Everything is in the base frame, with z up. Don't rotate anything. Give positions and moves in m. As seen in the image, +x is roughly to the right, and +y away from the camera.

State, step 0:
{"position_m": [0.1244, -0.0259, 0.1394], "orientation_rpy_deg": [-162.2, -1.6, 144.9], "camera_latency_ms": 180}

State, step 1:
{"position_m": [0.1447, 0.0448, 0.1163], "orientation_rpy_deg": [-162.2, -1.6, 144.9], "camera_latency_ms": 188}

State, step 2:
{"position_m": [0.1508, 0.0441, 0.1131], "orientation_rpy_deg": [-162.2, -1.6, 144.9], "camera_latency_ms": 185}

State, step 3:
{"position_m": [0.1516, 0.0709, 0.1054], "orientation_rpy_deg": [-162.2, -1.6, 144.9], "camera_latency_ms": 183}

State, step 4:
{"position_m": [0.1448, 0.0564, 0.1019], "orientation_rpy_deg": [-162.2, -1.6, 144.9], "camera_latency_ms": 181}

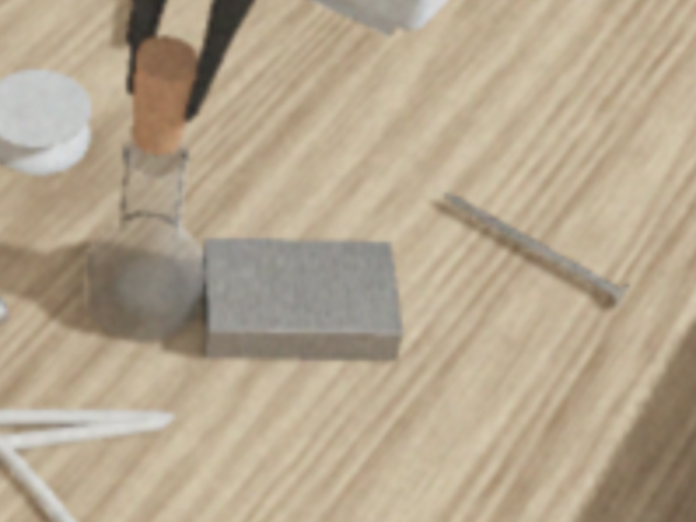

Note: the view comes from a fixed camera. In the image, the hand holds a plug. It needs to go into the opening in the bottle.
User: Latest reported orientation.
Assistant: [-162.2, -1.6, 144.9]
